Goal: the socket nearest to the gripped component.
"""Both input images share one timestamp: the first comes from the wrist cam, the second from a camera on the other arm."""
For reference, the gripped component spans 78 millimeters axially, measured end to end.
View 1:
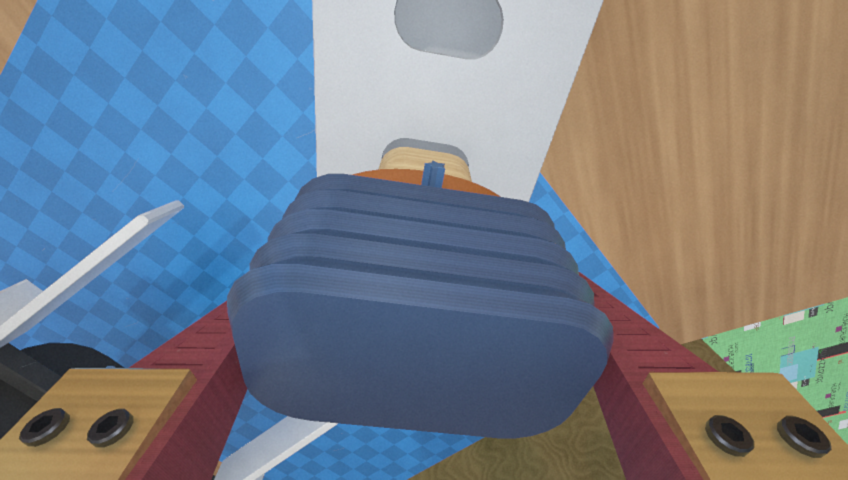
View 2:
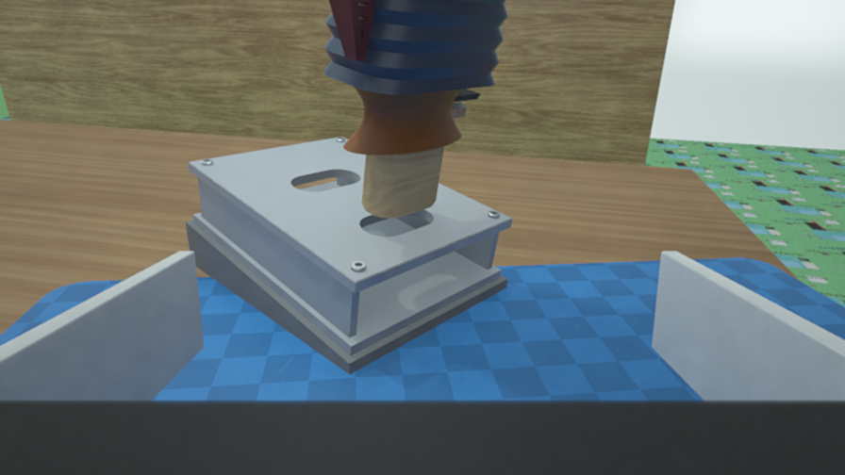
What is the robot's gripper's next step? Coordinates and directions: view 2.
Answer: It's lined up and straight, so slide it straight in.
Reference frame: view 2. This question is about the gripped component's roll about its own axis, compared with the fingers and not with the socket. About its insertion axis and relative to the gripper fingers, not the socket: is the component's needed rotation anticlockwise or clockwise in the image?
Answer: anticlockwise
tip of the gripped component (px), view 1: (424, 172)
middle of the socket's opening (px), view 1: (425, 165)
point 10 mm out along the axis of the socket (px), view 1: (424, 176)
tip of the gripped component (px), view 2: (399, 204)
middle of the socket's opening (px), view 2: (397, 220)
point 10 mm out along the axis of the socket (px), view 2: (400, 196)
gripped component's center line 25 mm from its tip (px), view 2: (407, 138)
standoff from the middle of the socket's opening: 6.8 mm
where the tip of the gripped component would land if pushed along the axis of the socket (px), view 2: (397, 220)
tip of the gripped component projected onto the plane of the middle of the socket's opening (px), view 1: (425, 165)
